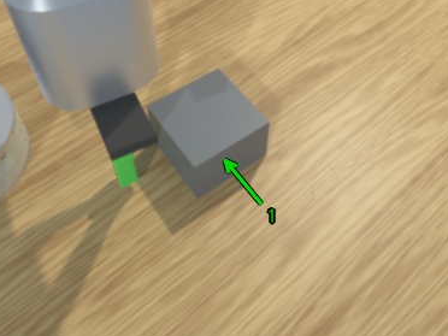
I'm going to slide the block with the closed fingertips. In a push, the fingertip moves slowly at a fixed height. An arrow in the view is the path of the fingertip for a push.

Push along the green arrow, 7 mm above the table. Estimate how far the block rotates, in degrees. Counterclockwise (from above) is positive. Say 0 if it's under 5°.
0
